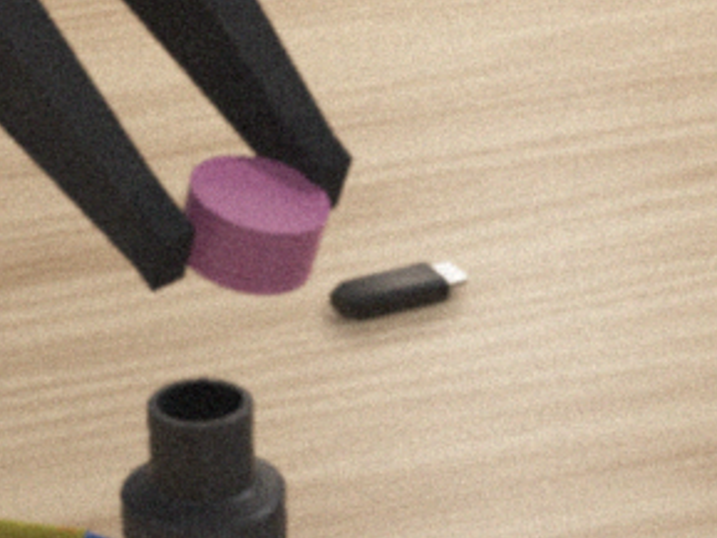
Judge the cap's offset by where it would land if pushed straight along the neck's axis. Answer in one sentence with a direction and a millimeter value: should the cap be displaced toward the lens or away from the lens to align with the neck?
It should be displaced 16.3 mm away from the lens.

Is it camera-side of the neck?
Yes.

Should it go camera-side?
No.

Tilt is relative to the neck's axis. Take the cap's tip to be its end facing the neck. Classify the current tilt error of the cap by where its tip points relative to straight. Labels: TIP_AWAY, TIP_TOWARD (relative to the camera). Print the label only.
TIP_AWAY

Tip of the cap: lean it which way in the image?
Right

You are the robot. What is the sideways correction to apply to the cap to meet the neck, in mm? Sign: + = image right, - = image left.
-9.9 mm

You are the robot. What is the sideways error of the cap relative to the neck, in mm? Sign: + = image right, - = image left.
+9.9 mm
